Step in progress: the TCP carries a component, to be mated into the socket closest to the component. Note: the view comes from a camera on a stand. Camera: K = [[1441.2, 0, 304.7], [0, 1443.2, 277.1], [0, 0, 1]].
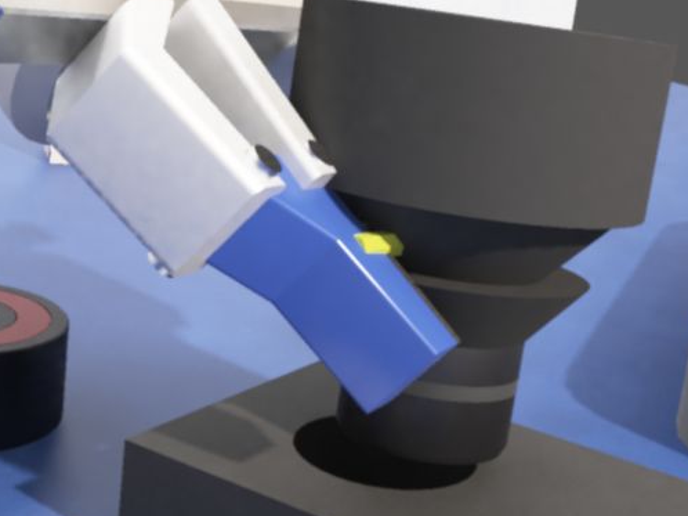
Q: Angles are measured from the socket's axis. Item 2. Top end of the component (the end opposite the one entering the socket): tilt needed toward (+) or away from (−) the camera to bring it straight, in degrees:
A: 5°
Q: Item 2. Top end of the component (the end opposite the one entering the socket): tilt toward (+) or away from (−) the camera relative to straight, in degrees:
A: -5°
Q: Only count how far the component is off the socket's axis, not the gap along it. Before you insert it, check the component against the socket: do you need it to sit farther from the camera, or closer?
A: Closer
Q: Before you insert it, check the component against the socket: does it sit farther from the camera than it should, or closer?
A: Farther
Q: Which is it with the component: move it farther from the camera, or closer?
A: Move it closer to the camera, 2 mm.
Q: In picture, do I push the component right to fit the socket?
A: No
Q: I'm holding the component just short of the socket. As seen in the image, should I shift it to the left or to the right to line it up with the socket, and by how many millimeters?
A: To the left, 5 mm
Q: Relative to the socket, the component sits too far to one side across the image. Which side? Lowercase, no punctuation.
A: right
